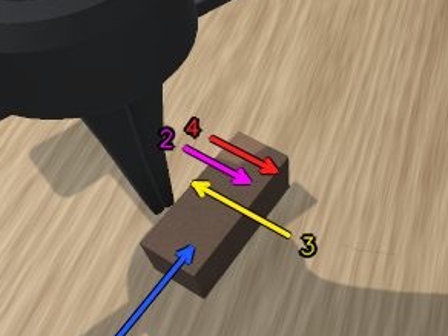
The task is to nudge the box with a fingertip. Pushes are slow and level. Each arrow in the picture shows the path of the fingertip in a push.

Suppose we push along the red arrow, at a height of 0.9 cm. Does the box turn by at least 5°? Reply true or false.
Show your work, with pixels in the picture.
The push goes from [212, 138] to [275, 171].
In the picture, it goes mostly right.
The center of mass is at [222, 212]. Projected to the push's height, it's at [223, 216].
The push's line passes above the center of mass.
Pushing right, above the center of mass, turns it clockwise.
Answer: true
